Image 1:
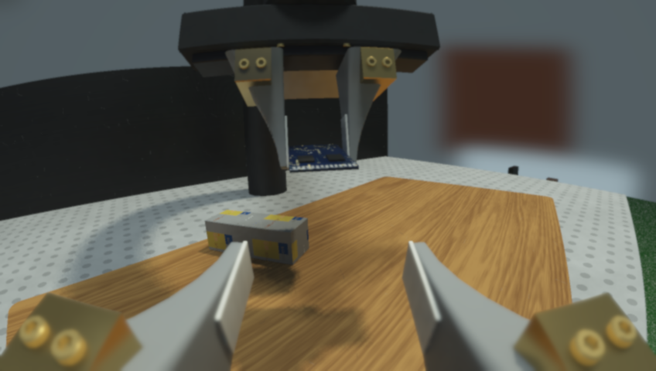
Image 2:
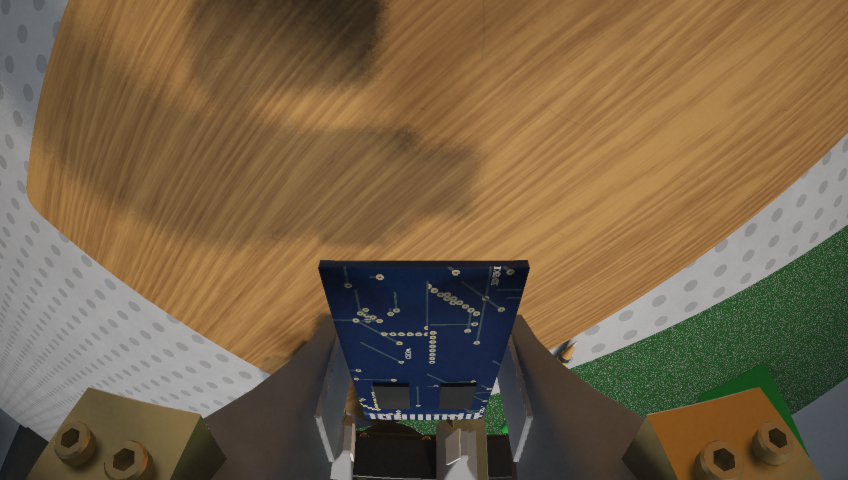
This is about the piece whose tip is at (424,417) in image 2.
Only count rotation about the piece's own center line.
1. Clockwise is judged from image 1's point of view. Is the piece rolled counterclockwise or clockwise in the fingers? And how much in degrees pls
0°
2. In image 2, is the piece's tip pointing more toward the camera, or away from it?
Away
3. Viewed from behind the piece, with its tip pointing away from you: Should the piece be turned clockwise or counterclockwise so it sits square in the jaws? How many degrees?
0°
